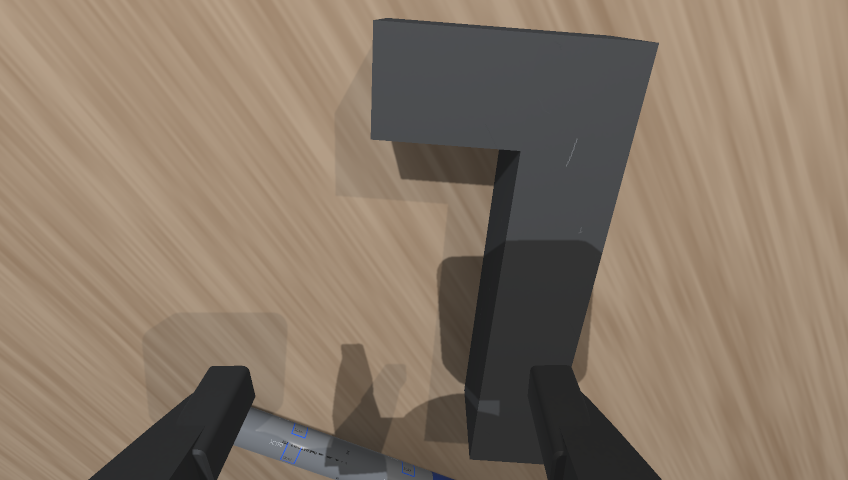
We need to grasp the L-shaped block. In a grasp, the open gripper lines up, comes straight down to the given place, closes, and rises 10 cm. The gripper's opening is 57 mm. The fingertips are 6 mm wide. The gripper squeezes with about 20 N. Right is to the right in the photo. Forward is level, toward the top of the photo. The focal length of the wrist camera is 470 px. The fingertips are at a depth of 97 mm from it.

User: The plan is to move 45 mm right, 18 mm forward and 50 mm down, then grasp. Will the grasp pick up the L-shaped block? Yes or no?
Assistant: Yes

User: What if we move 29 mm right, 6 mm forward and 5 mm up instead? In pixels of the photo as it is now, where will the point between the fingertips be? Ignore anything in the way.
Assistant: [537, 375]

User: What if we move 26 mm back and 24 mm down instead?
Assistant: [400, 394]

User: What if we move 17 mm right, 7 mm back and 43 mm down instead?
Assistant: [460, 297]
